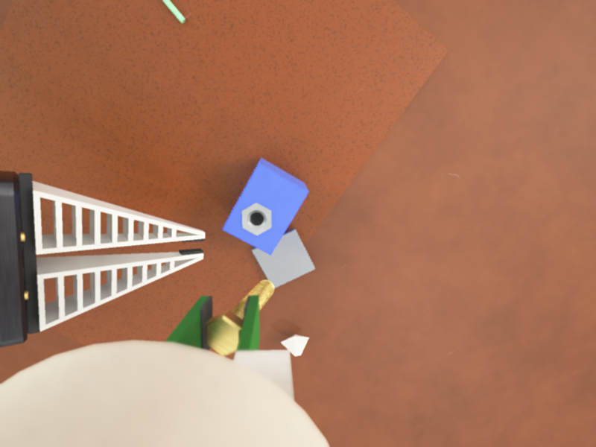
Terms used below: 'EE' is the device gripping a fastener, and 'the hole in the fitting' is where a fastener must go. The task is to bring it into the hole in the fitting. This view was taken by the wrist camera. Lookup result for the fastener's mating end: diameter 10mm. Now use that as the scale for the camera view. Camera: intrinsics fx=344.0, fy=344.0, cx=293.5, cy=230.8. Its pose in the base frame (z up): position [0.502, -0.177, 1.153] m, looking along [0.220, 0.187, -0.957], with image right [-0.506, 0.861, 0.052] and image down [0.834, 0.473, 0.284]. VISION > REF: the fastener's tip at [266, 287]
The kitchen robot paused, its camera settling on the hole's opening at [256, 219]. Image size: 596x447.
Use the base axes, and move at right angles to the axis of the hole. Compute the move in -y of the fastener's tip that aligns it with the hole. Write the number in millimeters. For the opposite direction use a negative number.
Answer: 18.1
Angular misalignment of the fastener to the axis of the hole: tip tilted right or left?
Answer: right
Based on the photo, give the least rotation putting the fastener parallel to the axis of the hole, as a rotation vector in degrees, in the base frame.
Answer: [-16, -2, 0]
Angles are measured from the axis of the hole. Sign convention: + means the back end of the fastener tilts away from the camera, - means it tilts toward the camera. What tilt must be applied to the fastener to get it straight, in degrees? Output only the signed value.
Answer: +4
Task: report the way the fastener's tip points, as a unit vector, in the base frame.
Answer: [-0.04, 0.28, -0.96]
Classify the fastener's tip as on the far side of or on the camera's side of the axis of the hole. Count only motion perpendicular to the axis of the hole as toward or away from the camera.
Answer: far side
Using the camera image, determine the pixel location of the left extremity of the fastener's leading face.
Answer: [258, 286]
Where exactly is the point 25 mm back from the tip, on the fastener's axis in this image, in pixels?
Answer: [251, 304]
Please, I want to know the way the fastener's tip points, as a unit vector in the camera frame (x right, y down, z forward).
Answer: [0.21, -0.17, 0.96]
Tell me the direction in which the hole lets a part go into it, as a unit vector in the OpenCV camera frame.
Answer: [-0.05, -0.28, 0.96]
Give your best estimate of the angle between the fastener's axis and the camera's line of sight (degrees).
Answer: 25 degrees
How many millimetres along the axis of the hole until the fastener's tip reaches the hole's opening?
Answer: Unclear when looking along the axis: roughly 63 to 90 mm. A look from the side would settle it.
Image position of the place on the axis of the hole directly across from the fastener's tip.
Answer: [249, 253]
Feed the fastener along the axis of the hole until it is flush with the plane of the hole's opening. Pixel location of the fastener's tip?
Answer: [268, 246]
